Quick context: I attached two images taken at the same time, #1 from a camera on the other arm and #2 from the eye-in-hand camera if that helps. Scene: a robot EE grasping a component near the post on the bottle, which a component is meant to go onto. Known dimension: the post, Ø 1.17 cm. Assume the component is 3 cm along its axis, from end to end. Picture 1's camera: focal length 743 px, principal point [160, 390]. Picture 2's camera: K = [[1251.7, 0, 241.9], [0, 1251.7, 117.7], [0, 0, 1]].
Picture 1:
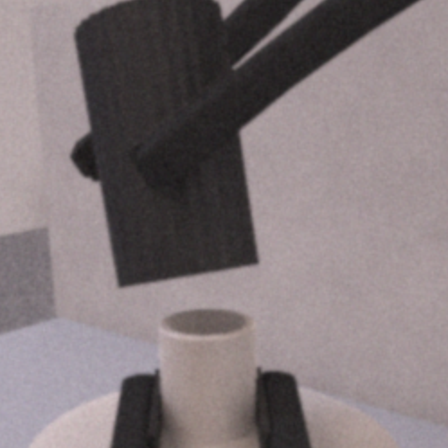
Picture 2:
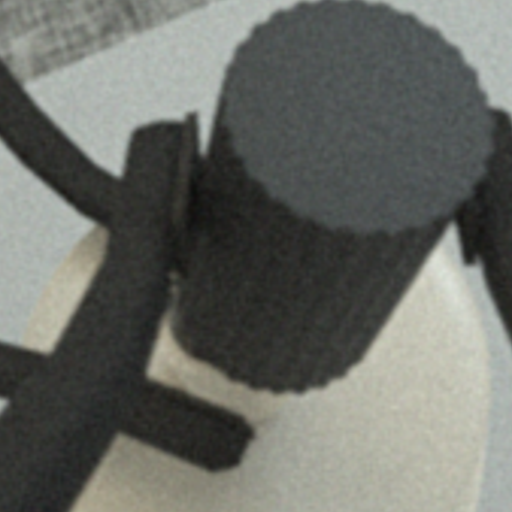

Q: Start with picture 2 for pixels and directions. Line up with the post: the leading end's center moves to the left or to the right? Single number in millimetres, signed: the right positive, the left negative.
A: -5
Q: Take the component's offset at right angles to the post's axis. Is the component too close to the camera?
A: Yes.
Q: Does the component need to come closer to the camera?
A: No.
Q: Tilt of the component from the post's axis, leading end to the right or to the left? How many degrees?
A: 15 degrees left
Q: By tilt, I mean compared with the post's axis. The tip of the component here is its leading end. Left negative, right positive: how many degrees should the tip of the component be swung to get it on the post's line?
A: 15°
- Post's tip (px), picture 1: [206, 322]
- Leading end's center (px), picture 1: [188, 276]
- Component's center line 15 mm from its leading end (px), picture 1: [168, 152]
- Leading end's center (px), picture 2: [278, 293]
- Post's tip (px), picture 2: [221, 312]
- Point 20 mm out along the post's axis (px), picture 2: [181, 214]
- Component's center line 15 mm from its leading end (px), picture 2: [313, 213]
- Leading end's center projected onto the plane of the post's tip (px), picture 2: [284, 312]
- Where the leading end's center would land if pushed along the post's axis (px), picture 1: [189, 310]
